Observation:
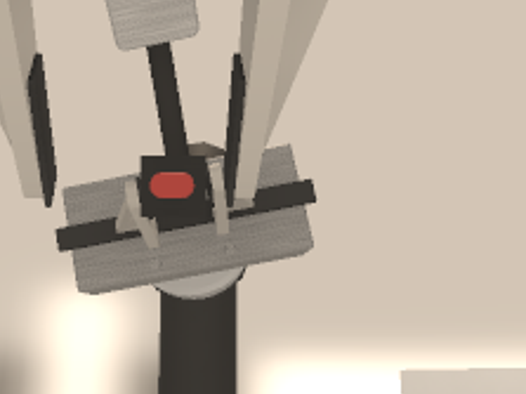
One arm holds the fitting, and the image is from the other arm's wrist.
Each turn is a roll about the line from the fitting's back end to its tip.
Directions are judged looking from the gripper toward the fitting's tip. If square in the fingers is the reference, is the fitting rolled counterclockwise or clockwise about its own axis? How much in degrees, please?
11 degrees counterclockwise

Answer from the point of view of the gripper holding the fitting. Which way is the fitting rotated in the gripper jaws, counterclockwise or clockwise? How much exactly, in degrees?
11 degrees counterclockwise

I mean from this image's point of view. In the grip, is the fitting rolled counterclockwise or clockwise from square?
clockwise
